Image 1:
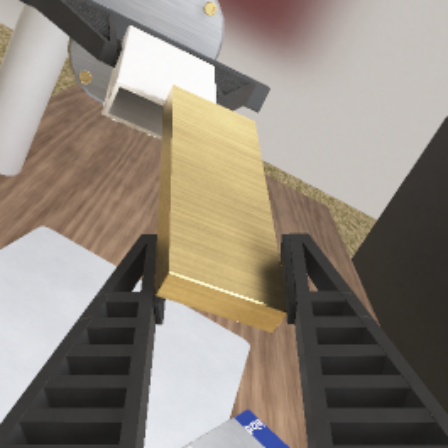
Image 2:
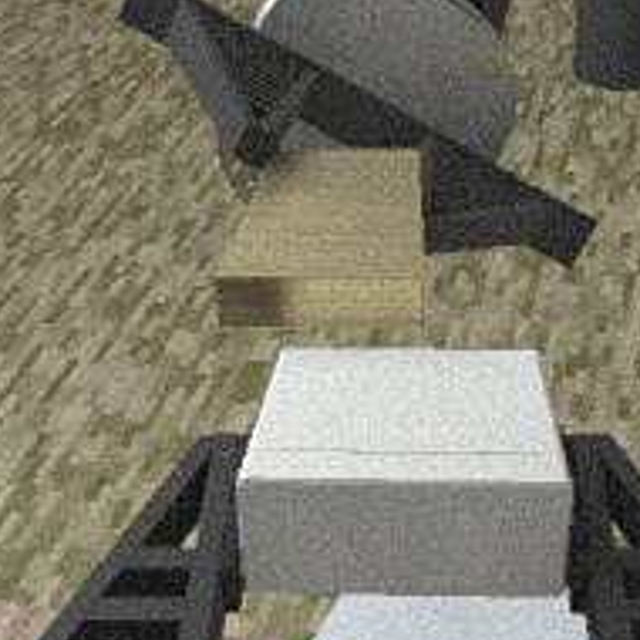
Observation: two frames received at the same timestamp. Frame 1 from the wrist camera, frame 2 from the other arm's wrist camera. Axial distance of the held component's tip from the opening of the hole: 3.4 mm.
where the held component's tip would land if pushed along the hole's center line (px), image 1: (209, 105)
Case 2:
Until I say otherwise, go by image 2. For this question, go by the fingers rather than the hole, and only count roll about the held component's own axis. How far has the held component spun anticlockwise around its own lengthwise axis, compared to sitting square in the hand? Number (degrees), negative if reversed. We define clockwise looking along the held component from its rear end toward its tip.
-28
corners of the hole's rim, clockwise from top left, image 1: (119, 86), (209, 126), (195, 150), (108, 112)
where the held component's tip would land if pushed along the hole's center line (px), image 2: (317, 312)
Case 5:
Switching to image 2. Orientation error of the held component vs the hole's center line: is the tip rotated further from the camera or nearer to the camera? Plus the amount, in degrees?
further, 2 deg
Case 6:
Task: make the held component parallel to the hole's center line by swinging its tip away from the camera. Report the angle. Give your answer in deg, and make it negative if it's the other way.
-2
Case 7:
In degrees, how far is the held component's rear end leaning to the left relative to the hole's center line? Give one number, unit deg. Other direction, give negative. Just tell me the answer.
1
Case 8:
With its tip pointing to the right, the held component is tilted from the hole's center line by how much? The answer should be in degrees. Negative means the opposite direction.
1
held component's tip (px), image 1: (209, 112)
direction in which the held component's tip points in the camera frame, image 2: [-0.01, 0.45, -0.89]
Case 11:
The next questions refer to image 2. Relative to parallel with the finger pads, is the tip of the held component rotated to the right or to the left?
right
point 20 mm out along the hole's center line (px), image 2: (412, 337)
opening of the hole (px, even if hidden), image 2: (409, 396)
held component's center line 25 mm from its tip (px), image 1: (213, 168)
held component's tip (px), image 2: (320, 302)
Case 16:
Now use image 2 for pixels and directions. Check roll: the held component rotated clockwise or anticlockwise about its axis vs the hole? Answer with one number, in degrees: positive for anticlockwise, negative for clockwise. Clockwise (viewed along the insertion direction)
0
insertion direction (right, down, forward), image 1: [0.00, -0.69, 0.72]
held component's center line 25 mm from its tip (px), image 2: (332, 239)
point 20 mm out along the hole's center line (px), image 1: (154, 164)
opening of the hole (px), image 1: (159, 119)
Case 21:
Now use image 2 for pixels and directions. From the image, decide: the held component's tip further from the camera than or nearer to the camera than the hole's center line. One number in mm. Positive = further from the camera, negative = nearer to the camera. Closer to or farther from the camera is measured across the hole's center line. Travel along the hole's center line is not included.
-7.9
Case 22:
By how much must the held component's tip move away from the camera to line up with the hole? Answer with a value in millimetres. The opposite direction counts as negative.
7.9
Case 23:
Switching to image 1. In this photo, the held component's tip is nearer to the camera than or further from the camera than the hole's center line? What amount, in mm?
nearer, 5.0 mm
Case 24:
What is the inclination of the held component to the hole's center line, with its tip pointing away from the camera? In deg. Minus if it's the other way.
1
